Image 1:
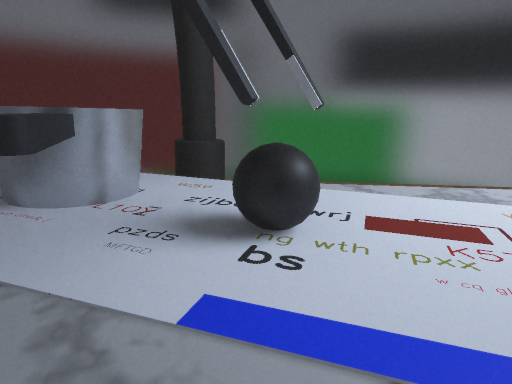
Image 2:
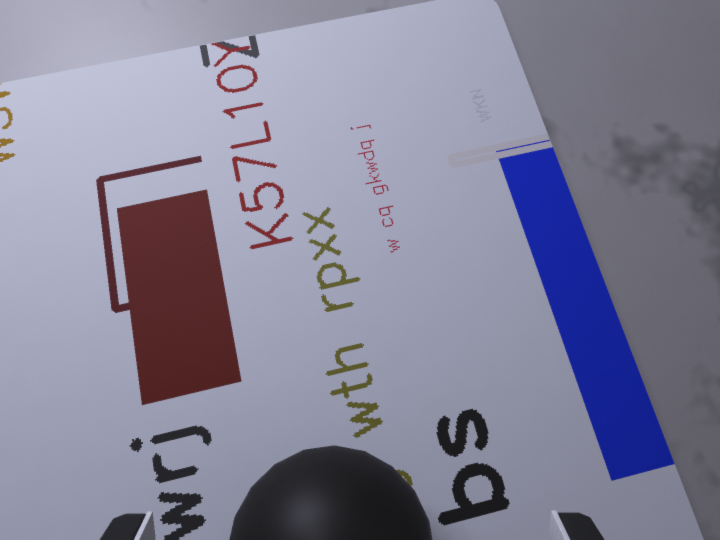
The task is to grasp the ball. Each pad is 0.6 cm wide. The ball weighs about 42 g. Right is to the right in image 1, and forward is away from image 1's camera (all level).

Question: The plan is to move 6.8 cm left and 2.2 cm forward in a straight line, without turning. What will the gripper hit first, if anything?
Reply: Nothing
